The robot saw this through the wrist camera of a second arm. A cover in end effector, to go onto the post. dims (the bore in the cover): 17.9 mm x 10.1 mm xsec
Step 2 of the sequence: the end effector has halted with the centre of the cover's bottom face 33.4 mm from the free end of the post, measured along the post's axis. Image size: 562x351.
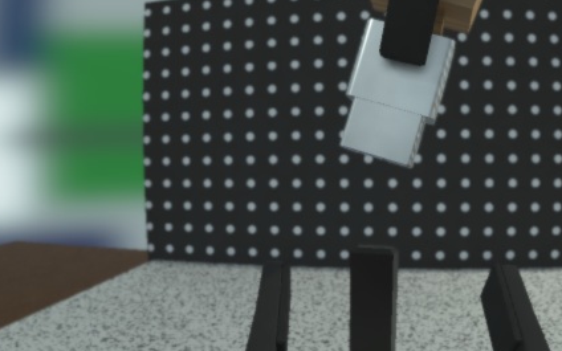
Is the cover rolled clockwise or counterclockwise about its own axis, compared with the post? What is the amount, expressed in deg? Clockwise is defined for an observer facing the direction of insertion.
Counterclockwise, 7°
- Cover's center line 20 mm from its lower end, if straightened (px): (376, 100)

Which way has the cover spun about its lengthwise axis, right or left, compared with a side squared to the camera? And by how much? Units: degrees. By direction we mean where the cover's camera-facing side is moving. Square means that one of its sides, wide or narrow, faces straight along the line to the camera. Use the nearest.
Left, 7°
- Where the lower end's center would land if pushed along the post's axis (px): (377, 250)

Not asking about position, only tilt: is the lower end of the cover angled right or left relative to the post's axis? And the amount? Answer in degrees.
Left, 17°

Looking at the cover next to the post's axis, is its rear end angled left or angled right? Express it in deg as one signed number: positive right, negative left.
17
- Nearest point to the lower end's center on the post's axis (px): (374, 157)
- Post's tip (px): (374, 246)

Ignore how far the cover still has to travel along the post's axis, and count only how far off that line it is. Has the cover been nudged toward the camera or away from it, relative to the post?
Toward it

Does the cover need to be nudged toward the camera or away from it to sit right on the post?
Away from it

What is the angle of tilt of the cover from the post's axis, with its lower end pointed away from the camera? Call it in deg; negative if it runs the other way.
-3

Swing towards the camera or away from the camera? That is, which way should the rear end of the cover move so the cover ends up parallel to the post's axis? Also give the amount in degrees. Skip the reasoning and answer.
Towards, 3°

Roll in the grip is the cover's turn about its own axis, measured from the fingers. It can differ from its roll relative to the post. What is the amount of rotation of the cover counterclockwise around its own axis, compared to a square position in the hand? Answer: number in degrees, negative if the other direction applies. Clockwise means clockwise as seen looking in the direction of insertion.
-5
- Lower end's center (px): (377, 157)
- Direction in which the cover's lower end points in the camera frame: [-0.29, 0.96, 0.06]
